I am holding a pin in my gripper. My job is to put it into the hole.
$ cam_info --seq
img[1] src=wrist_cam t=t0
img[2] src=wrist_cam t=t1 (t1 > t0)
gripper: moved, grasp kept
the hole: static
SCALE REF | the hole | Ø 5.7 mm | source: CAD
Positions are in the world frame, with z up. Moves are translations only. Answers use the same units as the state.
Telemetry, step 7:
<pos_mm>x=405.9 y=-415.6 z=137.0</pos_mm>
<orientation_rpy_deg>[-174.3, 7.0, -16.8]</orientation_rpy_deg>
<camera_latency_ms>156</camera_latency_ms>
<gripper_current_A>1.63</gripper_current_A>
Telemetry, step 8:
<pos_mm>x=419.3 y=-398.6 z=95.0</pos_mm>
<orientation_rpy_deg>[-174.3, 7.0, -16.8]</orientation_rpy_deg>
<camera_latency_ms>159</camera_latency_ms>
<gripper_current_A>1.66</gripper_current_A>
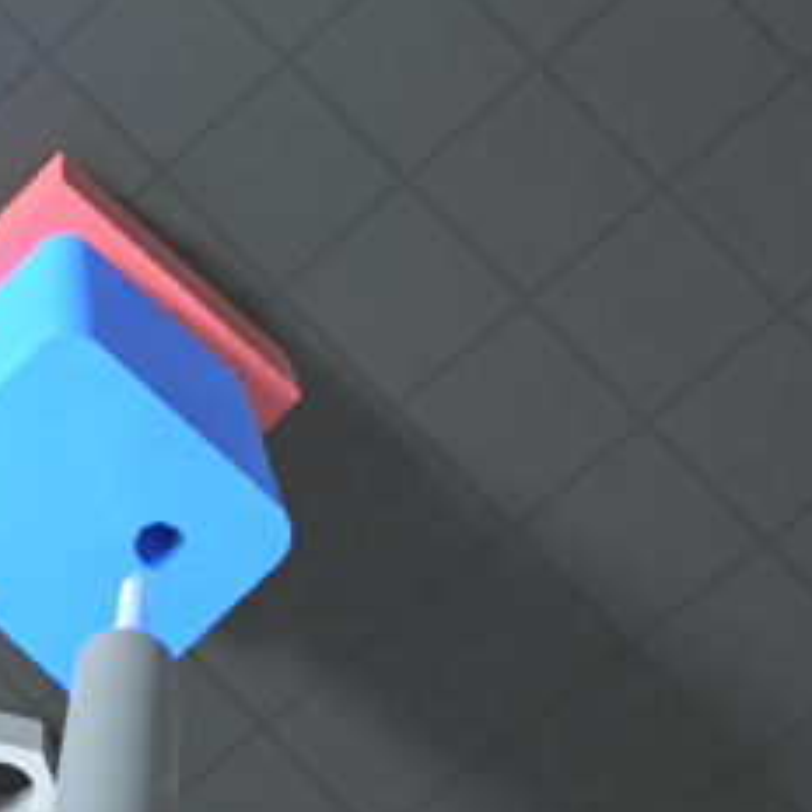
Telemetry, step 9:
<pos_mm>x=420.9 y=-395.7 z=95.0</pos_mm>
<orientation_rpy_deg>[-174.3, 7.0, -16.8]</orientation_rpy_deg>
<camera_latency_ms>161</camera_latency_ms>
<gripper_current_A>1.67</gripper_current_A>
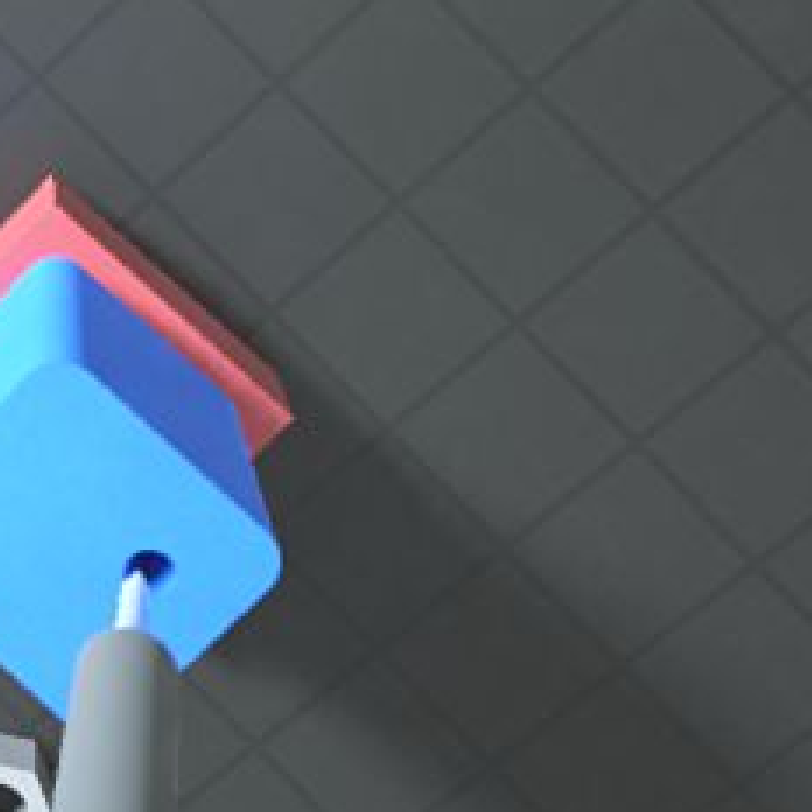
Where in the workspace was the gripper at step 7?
x=405.9 y=-415.6 z=137.0
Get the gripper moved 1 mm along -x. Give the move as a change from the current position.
x=-1.0 y=0.0 z=0.0
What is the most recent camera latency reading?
161 ms
